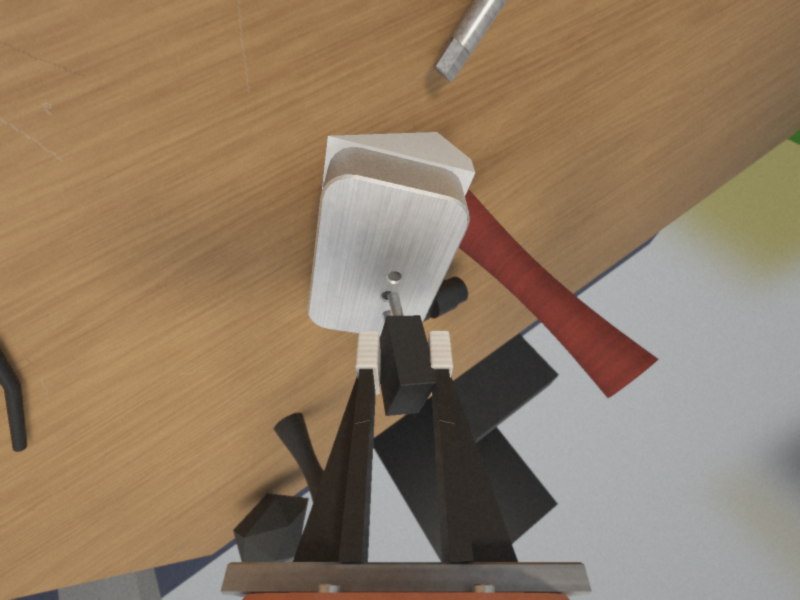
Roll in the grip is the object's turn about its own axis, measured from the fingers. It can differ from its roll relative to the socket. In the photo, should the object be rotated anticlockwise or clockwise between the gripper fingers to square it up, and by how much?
It should be rotated 13° anticlockwise between the fingers.
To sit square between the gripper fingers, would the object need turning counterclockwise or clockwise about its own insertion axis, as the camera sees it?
Counterclockwise
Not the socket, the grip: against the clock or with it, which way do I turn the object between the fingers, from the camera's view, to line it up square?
against
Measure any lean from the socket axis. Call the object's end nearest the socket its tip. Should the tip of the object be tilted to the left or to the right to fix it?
The tip should be tilted to the right.
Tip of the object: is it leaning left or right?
Left.
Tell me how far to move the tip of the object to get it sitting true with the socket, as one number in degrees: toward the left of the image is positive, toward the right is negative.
-10°
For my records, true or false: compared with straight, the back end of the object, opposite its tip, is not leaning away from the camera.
False
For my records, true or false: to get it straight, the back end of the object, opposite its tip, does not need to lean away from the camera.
True
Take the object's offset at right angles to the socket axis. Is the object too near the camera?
No
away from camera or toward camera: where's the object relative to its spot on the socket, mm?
away from camera, 1.7 mm
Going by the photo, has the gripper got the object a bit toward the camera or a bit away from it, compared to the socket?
A bit away from the camera, 1.7 mm.
